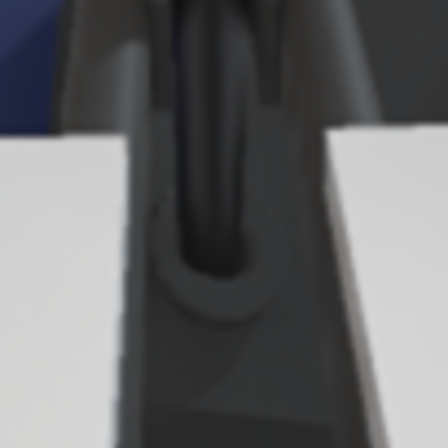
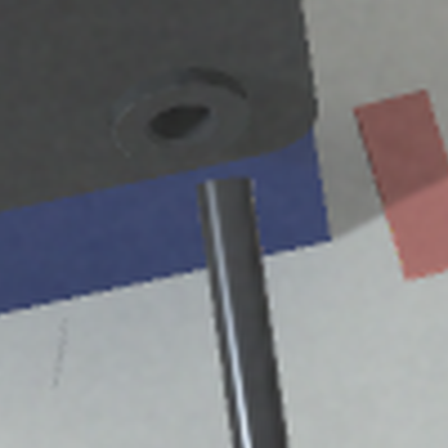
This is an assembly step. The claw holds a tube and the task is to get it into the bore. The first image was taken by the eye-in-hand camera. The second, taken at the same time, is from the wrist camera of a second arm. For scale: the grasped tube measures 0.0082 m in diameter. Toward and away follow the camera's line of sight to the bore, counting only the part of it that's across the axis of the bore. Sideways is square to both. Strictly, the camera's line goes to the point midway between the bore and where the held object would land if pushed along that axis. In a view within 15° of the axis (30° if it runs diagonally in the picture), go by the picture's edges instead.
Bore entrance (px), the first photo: (221, 245)
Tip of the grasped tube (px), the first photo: (209, 245)
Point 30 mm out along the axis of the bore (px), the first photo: (319, 144)
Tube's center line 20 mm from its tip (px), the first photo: (209, 160)
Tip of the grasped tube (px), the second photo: (223, 182)
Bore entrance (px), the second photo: (182, 126)
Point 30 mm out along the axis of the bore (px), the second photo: (219, 304)
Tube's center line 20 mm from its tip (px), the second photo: (242, 317)
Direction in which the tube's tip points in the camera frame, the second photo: [-0.15, -0.99, 0.08]
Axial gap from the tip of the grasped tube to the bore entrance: 7.8 mm
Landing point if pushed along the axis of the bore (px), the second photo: (213, 138)
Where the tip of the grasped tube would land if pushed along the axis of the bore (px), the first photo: (186, 269)
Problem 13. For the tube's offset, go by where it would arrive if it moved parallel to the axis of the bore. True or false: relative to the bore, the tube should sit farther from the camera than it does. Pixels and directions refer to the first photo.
True
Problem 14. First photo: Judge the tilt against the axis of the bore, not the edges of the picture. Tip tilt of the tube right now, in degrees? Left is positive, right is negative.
-20°
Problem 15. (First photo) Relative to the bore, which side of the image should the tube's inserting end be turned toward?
Left
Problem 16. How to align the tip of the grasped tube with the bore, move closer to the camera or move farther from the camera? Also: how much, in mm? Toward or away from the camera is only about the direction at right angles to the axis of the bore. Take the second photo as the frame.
5.0 mm closer
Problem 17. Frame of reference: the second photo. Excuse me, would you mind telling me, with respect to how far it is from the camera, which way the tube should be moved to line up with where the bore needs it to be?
Nearer the camera
